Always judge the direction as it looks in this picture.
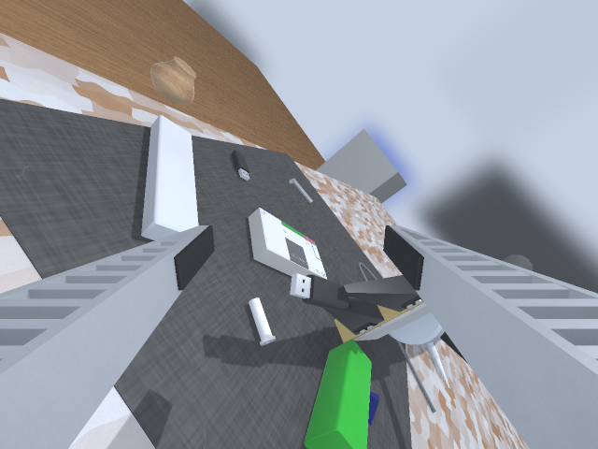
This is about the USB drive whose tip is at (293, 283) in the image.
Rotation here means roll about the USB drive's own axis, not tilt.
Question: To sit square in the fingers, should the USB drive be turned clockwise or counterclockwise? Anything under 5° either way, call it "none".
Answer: counterclockwise
